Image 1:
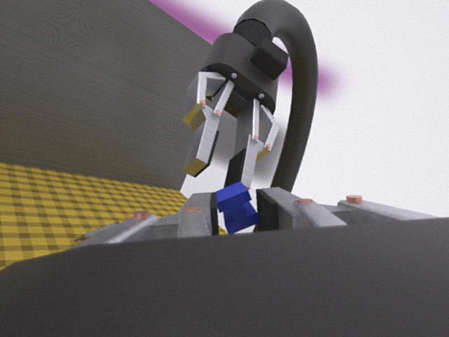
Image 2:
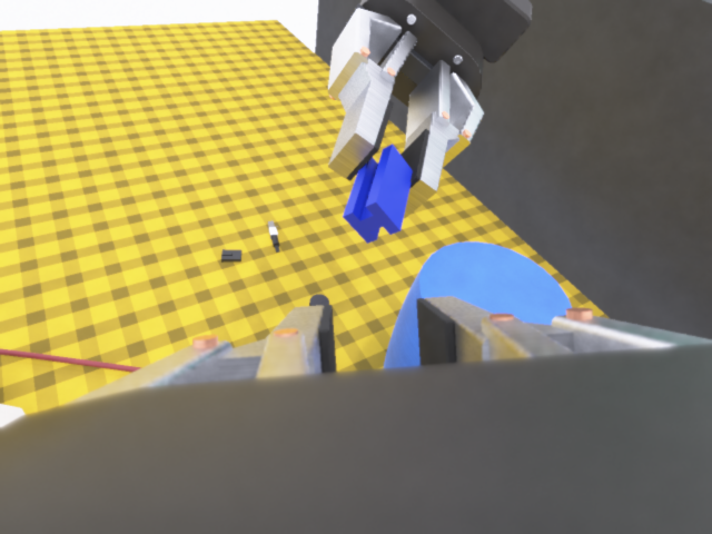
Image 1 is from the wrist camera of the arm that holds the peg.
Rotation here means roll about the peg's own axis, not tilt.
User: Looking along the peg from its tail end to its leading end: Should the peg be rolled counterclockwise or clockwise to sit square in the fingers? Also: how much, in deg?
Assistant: 18° clockwise

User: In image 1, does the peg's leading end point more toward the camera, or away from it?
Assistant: Away

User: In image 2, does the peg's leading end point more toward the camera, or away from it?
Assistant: Toward
